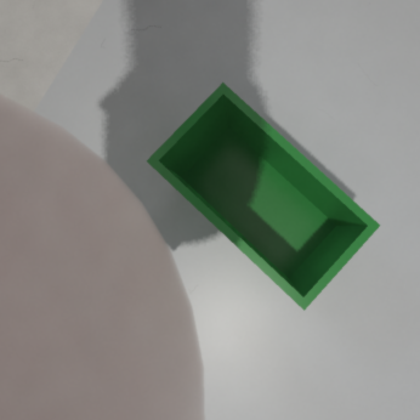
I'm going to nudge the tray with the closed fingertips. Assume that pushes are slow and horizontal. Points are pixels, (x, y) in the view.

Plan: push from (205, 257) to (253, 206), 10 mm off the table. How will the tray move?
It slides along with almost no turn.
